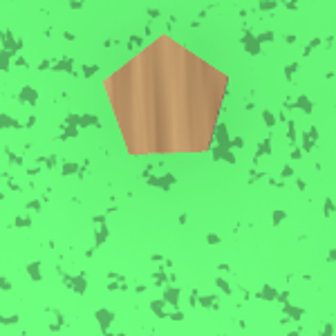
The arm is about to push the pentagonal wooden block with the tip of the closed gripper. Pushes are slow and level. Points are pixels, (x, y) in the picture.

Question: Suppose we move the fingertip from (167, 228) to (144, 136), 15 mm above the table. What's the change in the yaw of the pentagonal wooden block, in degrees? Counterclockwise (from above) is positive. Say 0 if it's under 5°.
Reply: -30
